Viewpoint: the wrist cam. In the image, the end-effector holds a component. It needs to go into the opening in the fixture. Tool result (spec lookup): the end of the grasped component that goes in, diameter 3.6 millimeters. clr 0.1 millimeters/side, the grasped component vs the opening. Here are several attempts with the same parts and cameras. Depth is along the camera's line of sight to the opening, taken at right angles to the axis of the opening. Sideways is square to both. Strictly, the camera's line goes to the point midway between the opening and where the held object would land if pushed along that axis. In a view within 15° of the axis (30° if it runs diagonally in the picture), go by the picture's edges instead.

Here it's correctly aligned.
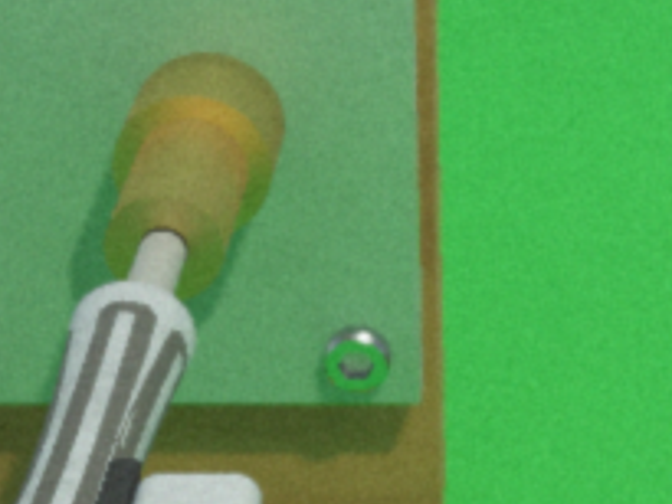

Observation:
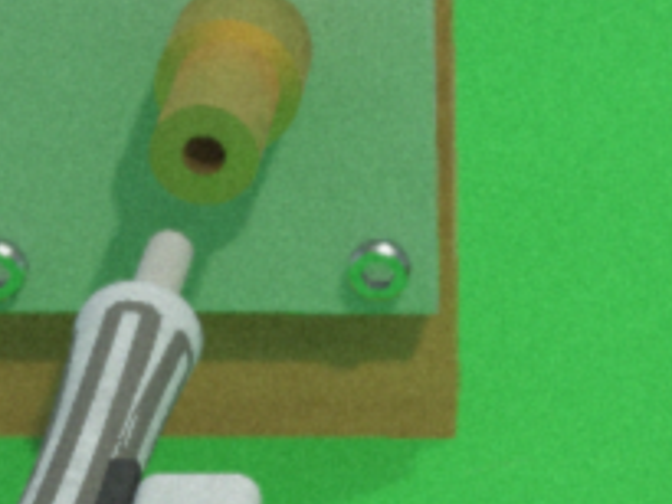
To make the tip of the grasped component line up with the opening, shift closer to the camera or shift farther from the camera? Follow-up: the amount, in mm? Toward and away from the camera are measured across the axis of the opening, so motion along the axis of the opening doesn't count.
0 mm
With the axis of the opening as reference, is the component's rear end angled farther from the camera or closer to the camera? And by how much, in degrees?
0°
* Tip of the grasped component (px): [170, 250]
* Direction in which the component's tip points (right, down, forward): [0.01, -0.29, 0.96]
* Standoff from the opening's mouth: 16 mm

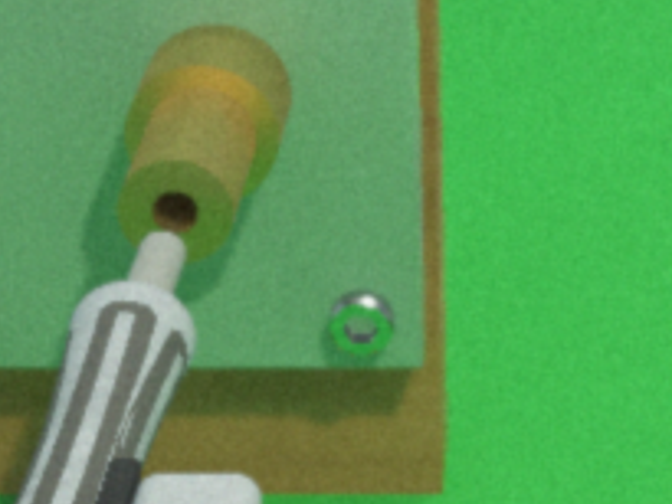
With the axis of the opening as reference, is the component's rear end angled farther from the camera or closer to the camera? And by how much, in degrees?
0°
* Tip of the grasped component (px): [163, 251]
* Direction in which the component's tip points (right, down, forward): [0.00, -0.29, 0.96]
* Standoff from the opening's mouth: 6 mm

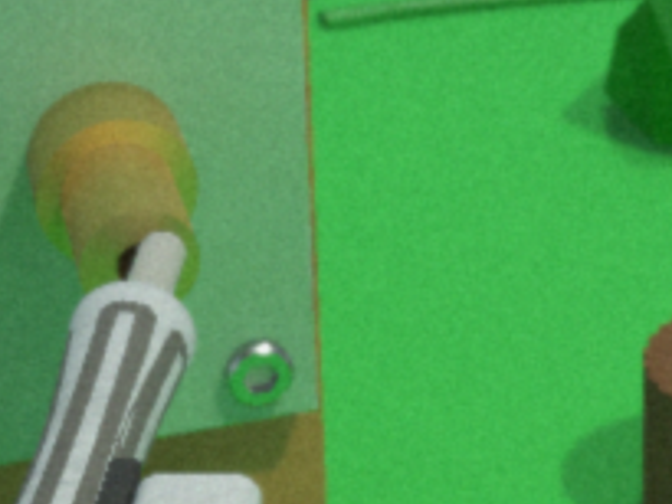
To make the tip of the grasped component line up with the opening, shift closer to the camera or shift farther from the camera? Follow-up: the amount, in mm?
Farther, 1 mm
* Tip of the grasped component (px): [163, 251]
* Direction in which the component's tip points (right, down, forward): [0.00, -0.29, 0.96]
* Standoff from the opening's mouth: 1 mm

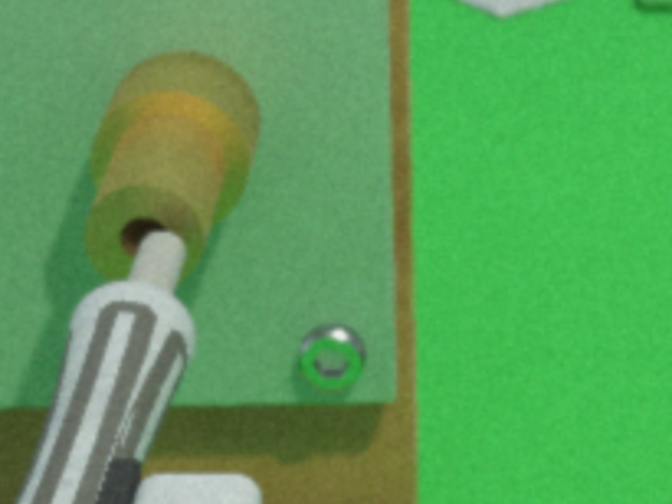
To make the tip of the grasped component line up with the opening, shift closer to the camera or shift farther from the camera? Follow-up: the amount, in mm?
Farther, 1 mm
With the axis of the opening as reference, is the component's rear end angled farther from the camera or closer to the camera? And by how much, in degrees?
Farther, 2°
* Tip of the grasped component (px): [163, 251]
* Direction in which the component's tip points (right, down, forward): [0.00, -0.29, 0.96]
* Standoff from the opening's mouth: 2 mm
